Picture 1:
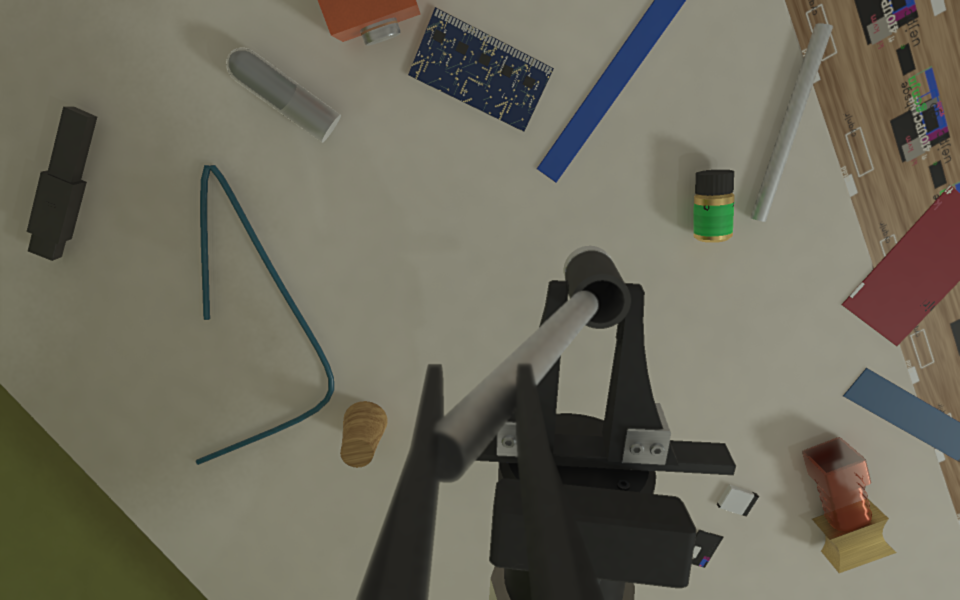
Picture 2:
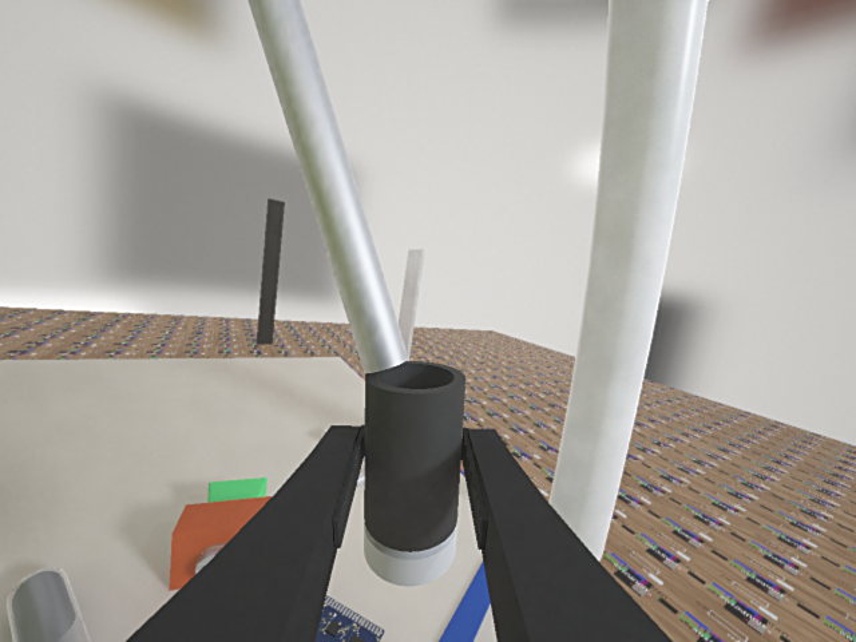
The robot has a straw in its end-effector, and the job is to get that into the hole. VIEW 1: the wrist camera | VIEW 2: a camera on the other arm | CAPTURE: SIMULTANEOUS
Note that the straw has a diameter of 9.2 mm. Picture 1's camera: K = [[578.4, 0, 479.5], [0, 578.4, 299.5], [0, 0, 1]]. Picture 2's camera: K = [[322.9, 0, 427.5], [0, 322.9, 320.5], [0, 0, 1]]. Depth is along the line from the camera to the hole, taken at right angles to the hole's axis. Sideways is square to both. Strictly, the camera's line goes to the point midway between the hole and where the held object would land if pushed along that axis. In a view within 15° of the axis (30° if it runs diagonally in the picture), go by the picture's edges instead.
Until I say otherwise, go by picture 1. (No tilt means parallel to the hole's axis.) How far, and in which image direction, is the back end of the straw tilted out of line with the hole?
15° to the left

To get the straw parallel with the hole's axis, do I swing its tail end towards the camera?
No

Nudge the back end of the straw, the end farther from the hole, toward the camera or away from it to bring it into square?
Away from it

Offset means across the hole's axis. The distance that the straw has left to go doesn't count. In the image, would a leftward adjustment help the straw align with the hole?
No

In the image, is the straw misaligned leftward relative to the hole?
Yes

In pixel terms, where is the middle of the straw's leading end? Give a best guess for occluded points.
[584, 304]

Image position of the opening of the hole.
[601, 302]

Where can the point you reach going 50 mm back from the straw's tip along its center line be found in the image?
[544, 347]

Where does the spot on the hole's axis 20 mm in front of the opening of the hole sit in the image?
[609, 323]

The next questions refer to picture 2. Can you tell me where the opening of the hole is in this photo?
[415, 374]

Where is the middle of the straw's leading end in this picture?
[386, 365]

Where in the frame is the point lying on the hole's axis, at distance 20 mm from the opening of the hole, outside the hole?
[419, 275]

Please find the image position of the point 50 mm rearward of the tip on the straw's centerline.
[309, 115]

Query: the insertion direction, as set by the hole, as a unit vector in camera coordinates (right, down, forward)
[-0.04, 0.99, 0.15]

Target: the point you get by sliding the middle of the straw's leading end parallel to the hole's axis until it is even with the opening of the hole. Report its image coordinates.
[386, 374]

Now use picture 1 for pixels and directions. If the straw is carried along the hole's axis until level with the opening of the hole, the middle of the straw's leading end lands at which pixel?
[583, 302]
